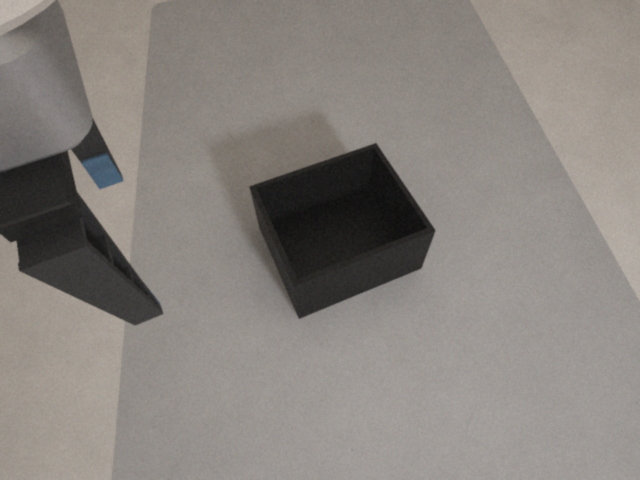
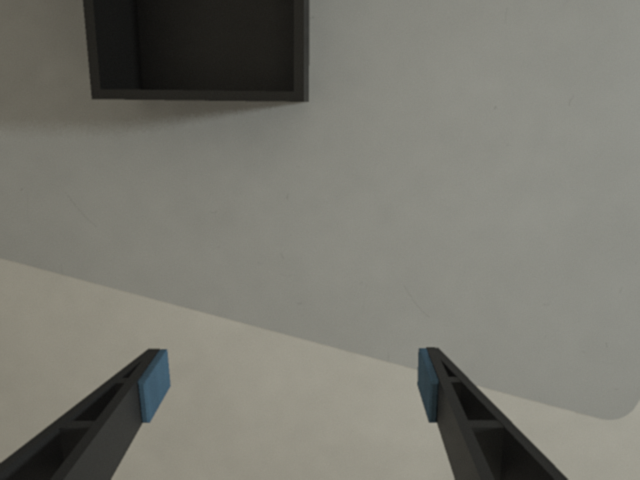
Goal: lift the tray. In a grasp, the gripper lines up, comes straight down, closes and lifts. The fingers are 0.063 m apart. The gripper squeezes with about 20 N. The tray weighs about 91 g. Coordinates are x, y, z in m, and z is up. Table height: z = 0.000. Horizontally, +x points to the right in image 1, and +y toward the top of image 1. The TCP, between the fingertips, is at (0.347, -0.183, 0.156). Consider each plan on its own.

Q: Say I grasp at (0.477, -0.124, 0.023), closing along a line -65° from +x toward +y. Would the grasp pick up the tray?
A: Yes

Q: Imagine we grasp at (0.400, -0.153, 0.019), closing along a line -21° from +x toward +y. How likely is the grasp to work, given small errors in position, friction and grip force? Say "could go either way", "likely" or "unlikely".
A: unlikely

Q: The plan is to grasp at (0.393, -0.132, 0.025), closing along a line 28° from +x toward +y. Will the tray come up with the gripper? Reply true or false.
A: true
